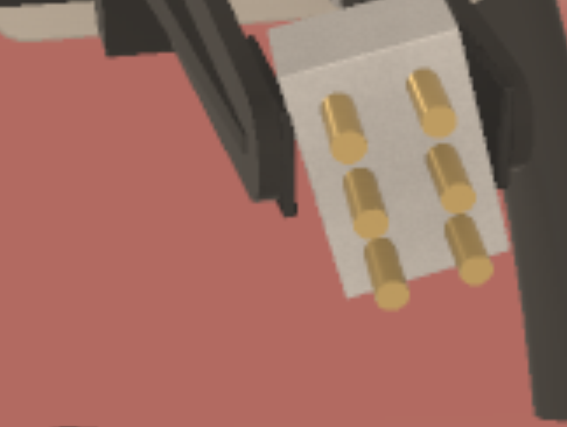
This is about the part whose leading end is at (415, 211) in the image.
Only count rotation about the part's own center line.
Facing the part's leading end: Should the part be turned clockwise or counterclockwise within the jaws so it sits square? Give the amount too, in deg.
Clockwise, 14 deg
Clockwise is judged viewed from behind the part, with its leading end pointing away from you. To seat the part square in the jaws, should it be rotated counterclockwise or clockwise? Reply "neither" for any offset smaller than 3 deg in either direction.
Counterclockwise
